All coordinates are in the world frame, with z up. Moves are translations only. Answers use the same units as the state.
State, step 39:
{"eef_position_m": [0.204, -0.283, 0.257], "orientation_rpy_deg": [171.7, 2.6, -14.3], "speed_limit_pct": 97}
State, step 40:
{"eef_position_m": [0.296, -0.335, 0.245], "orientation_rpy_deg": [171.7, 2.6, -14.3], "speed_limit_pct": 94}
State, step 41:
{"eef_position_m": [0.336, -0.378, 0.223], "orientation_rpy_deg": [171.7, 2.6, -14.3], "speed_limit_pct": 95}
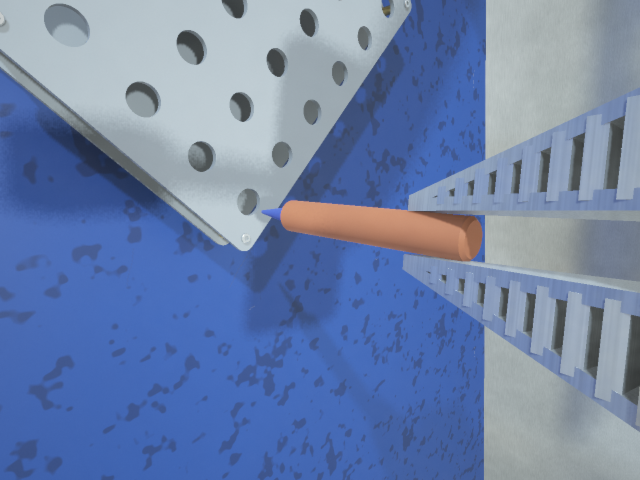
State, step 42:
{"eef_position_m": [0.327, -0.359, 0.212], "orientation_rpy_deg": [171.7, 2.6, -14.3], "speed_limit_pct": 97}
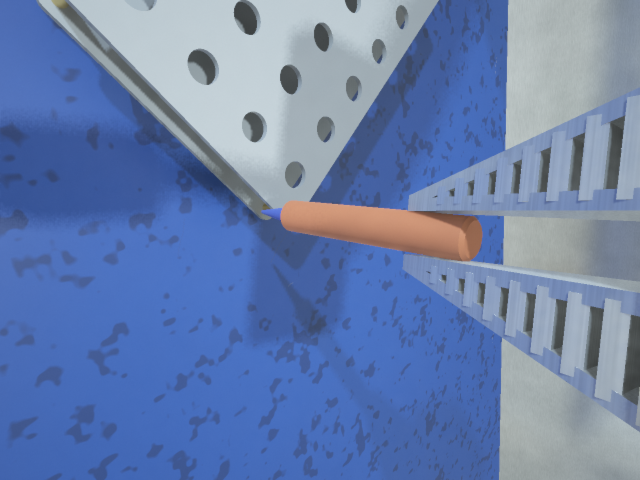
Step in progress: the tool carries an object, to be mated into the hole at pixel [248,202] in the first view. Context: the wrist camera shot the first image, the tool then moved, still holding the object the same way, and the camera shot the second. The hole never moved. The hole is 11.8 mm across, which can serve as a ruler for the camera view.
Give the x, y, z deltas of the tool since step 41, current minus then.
[-0.009, 0.019, -0.011]

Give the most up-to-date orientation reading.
[171.7, 2.6, -14.3]

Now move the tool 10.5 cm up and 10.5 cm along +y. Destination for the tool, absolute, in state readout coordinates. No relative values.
[0.327, -0.254, 0.317]
